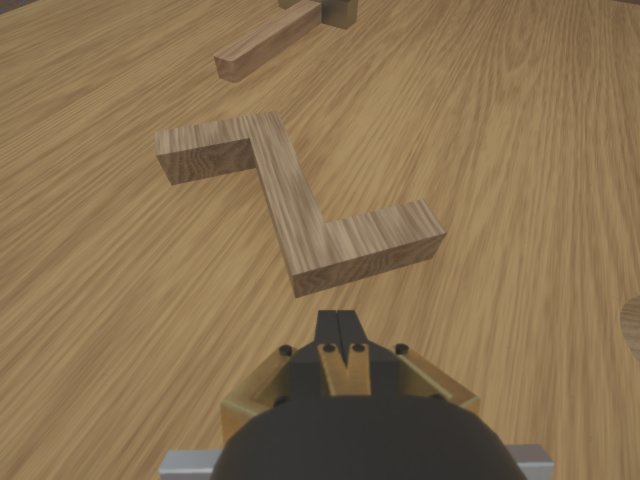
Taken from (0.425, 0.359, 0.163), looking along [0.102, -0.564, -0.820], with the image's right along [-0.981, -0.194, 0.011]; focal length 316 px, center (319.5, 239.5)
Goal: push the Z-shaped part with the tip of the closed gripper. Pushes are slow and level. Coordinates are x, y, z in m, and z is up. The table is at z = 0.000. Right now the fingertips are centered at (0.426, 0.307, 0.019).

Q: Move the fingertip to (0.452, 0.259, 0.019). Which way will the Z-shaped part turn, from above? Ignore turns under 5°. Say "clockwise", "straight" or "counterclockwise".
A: straight
